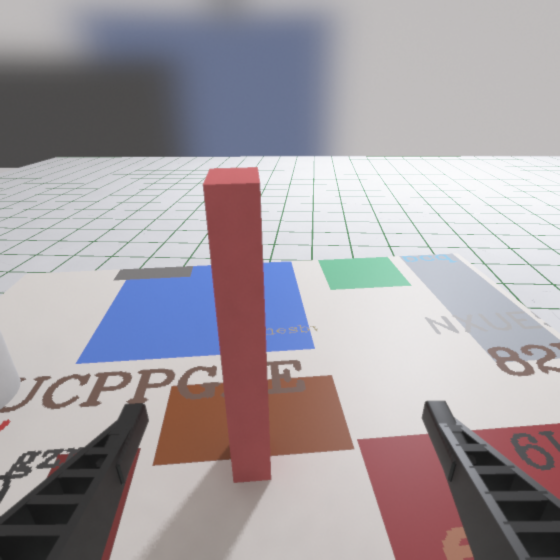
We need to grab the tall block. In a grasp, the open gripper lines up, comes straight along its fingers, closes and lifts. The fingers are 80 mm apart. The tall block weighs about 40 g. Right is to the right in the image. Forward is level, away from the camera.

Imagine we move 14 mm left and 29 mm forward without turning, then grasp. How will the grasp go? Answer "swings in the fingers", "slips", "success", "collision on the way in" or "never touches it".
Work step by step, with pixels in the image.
Open fingertips: (134, 350) and (357, 347)
Their height above the table: 61 mm
Way in: clear.
The fingers overlap it by 8 mm from their tips.
Width at the pads: 15 mm
Once gripped, the pads press on it head-on.
Weight: about 40 g
Center of mass: (244, 343)
The pads can hold that.
Answer: success

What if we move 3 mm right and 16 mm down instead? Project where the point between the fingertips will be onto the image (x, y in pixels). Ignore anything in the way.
(293, 447)

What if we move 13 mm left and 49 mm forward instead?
(251, 319)
